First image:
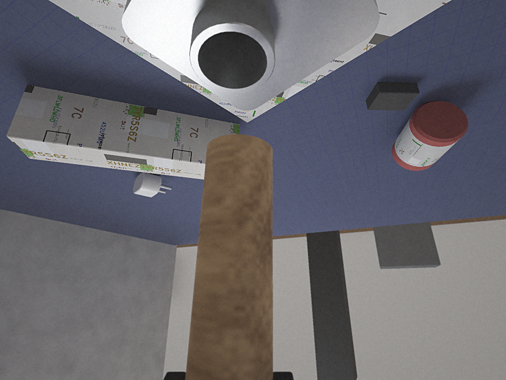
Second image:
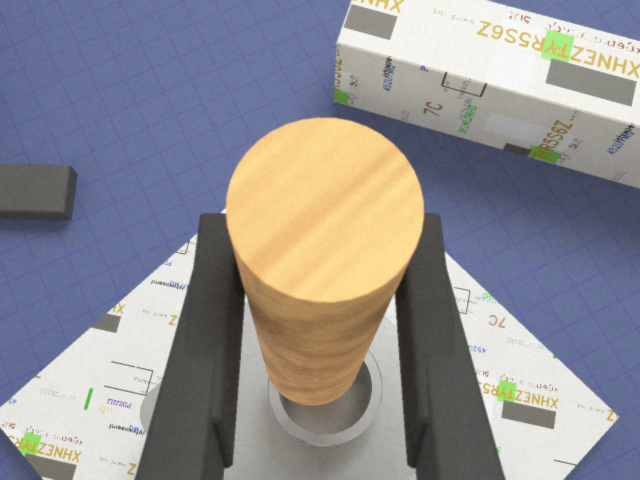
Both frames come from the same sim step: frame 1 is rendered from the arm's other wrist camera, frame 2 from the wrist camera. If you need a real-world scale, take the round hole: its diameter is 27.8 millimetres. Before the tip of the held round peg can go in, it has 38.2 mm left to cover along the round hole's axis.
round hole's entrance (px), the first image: (232, 63)
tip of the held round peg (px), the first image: (239, 151)
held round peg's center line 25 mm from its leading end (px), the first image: (236, 219)
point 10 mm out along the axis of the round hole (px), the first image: (232, 83)
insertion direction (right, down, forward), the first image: [0.00, -0.93, 0.36]
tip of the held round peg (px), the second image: (312, 357)
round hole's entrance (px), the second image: (325, 386)
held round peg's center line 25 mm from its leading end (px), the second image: (314, 336)
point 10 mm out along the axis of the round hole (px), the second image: (325, 382)
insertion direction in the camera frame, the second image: [0.00, 0.29, 0.96]
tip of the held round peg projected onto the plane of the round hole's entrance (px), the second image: (313, 374)
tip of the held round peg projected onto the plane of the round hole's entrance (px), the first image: (241, 70)

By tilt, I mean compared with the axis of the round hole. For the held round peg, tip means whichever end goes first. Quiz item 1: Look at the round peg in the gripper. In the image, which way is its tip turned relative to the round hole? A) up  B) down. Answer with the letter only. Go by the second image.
B

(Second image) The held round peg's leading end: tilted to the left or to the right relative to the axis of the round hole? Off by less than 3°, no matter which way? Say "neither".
neither

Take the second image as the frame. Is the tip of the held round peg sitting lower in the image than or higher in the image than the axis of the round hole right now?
higher

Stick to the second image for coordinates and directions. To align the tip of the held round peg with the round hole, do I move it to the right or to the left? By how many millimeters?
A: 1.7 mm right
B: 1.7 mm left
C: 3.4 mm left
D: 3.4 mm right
D
